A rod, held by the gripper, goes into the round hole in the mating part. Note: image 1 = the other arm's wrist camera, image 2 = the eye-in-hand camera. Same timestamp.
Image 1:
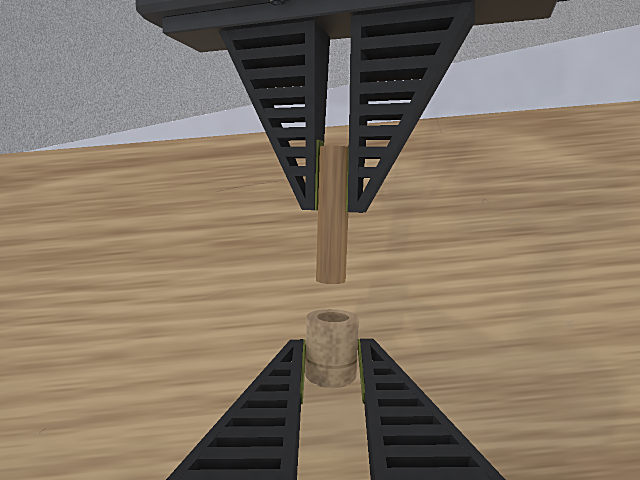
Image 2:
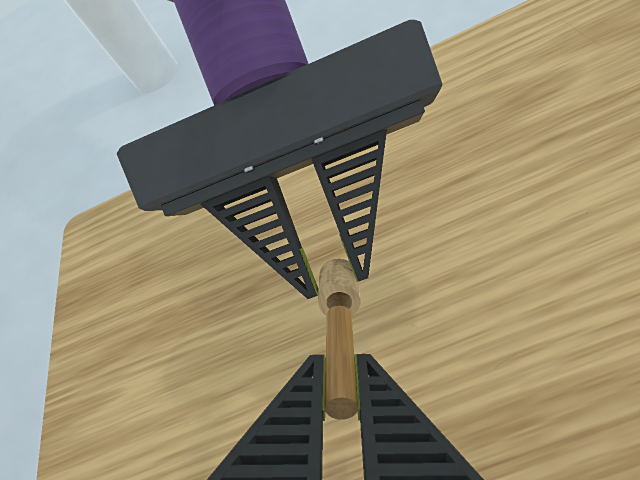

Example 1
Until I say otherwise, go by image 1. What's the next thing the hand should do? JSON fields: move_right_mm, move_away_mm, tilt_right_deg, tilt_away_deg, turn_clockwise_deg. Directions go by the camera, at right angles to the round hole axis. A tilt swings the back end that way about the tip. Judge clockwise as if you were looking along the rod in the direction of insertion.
{"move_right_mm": 1.2, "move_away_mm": 4.3, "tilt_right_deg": 0, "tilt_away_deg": 0, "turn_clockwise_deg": 0}
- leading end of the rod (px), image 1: [330, 280]
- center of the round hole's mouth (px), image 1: [332, 316]
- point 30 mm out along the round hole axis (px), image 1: [335, 237]
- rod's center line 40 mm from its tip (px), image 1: [334, 167]
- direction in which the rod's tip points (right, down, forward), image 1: [-0.03, 0.99, 0.14]
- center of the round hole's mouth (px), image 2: [339, 302]
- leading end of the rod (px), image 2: [339, 315]
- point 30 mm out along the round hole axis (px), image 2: [340, 348]
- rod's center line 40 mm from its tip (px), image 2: [340, 391]
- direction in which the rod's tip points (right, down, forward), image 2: [0.01, -0.50, 0.87]
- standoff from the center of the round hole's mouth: 15 mm
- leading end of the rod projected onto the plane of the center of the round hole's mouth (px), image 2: [338, 294]
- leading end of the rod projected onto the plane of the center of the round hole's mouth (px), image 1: [329, 320]
